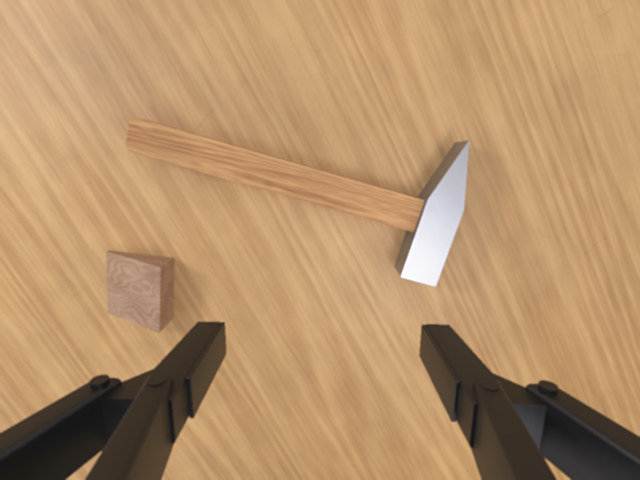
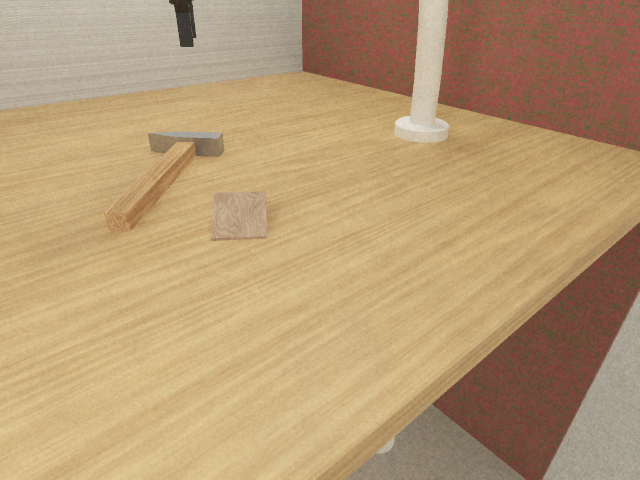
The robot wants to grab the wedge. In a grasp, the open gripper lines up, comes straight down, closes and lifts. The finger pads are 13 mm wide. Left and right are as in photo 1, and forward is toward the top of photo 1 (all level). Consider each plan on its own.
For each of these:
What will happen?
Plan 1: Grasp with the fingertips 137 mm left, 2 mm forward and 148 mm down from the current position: The fingers miss it, and close on air.
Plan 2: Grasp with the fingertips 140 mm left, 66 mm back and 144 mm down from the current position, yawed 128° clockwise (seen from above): It slips out as the fingers close.
